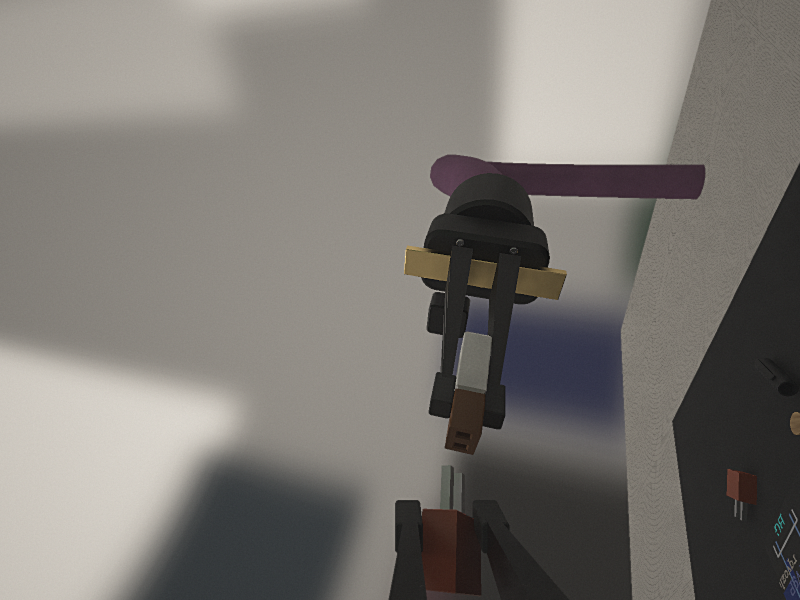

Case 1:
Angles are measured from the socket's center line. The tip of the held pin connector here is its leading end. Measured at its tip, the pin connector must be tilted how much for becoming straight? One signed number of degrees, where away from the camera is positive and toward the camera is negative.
+5°

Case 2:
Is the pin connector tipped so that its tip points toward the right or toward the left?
Its tip points toward the left.

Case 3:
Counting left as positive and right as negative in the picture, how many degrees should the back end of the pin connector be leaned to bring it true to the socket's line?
7°

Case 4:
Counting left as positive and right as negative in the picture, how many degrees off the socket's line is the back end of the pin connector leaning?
-7°

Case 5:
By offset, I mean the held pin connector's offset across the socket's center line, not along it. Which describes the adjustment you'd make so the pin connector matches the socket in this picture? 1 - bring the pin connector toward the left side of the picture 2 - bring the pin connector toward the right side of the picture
2

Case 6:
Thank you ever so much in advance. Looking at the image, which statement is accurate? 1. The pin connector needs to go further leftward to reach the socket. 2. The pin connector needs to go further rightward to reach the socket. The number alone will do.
2
